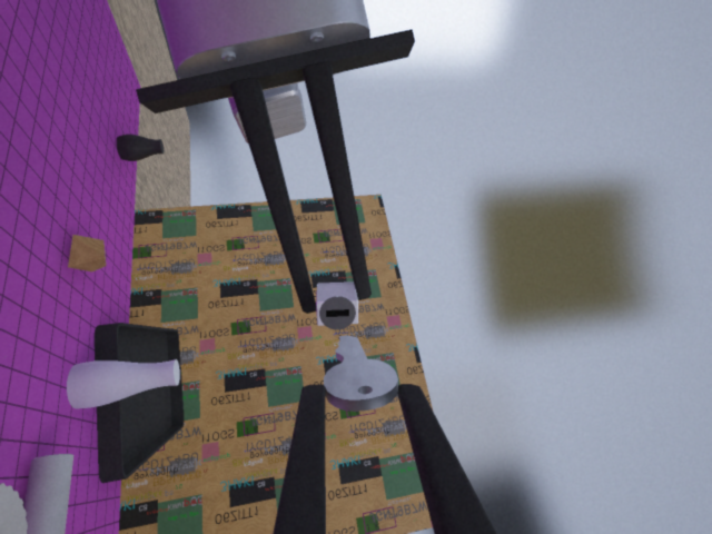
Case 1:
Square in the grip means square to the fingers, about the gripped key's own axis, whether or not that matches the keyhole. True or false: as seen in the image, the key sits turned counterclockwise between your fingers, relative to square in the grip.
True
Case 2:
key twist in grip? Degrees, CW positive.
-6°
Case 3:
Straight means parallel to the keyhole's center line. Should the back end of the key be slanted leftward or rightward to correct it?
It should be slanted leftward.
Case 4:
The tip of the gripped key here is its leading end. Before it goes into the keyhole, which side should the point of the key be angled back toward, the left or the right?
It should be angled back toward the right.
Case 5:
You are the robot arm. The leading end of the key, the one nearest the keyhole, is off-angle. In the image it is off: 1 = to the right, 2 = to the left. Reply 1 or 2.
2
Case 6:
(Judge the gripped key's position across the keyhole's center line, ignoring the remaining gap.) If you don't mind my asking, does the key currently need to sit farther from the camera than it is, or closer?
farther
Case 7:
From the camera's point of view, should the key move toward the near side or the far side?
Toward the far side.
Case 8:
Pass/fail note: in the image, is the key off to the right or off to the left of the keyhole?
Off to the right
